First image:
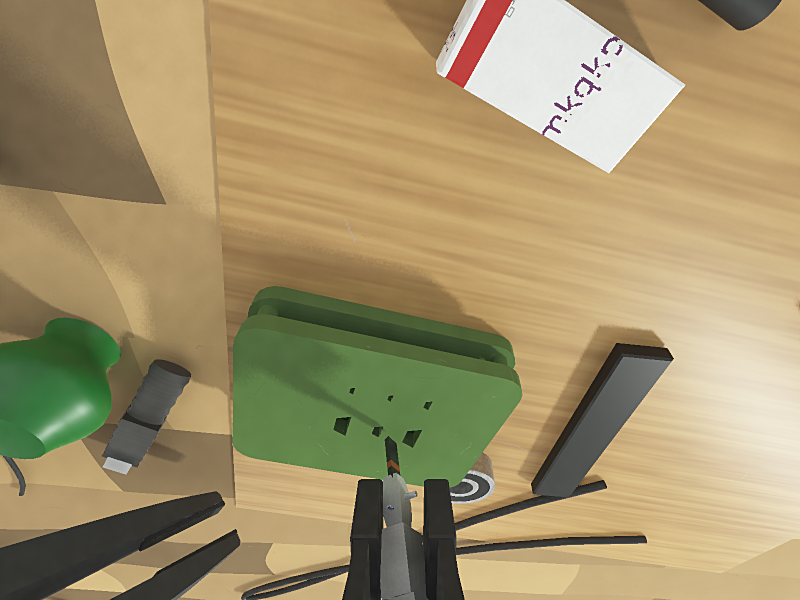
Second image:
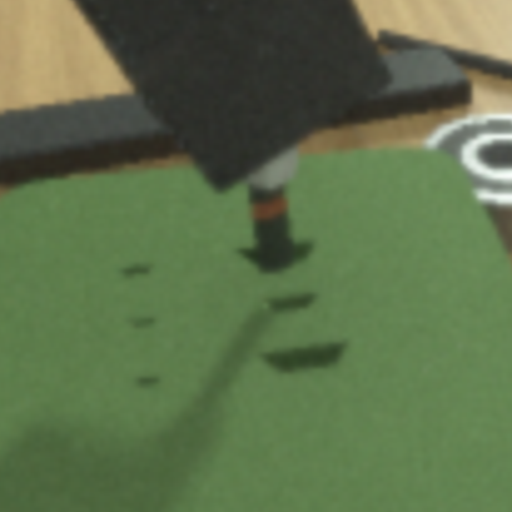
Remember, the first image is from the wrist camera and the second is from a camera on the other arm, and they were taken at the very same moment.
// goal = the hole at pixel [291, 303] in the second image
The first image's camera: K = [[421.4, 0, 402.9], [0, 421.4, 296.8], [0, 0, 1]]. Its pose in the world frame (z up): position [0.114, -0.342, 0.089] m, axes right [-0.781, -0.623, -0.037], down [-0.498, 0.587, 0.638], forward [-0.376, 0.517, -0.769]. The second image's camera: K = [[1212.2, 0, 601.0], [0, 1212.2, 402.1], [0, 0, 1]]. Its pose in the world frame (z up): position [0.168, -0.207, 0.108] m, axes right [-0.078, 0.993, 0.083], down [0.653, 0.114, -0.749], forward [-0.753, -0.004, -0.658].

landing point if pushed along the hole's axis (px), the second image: (282, 284)
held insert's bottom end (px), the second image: (280, 267)
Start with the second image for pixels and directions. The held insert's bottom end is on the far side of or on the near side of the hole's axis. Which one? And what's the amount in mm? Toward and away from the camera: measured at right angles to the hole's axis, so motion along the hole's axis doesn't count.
4 mm to the far side
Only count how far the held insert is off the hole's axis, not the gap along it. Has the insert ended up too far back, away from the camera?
Yes
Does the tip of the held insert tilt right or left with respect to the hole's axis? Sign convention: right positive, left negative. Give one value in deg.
1
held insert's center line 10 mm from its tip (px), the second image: (270, 191)
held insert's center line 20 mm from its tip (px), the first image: (397, 509)
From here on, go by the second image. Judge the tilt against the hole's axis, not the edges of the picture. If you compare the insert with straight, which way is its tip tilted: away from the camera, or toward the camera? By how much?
Toward the camera, 9 degrees
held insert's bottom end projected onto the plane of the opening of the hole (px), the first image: (390, 433)
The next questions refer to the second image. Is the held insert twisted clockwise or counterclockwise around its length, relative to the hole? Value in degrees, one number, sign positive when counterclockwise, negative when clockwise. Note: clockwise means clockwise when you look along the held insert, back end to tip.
42
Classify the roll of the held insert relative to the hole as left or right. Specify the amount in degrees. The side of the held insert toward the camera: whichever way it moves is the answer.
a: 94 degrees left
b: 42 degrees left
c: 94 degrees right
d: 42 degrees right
d
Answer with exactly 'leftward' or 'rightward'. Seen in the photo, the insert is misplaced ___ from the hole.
leftward
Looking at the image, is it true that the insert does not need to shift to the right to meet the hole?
No
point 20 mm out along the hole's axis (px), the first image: (370, 497)
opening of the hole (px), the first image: (376, 431)
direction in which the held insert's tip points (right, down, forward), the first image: [-0.12, -0.66, 0.74]
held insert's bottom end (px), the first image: (389, 440)
